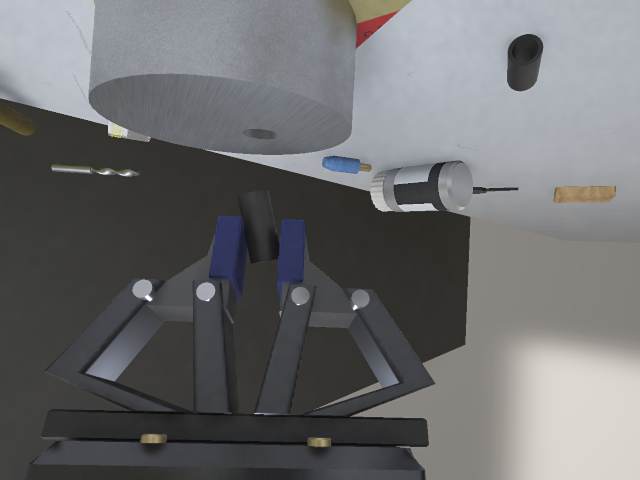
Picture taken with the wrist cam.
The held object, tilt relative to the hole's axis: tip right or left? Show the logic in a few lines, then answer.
Tip at [253, 194]
20 mm back along its center line: [266, 261]
If it were straight, that would be at [249, 262]
The difference has a component of 17.5 px right
At about 3.47 px/mm, that's 17.5 / 3.47 = 5.0 mm
Its tail end leans asin(5.0 / 20) = 14° that way, so its tip points left
=> left
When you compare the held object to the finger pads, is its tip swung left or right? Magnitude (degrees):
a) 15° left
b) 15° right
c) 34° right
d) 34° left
a
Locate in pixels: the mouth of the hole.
[260, 134]
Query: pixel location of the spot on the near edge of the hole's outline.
[261, 129]
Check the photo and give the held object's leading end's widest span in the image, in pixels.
32 px
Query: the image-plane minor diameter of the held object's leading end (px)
5 px
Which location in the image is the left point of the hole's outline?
[242, 132]
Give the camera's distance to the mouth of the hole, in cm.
12.3 cm
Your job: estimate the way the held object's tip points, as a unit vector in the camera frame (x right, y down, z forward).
[-0.20, -0.98, 0.03]
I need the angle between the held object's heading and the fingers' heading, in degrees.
28°
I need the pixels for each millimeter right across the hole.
3.4
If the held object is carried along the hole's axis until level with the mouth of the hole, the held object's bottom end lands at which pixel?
[256, 134]
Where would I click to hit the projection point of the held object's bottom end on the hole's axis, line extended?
[257, 194]
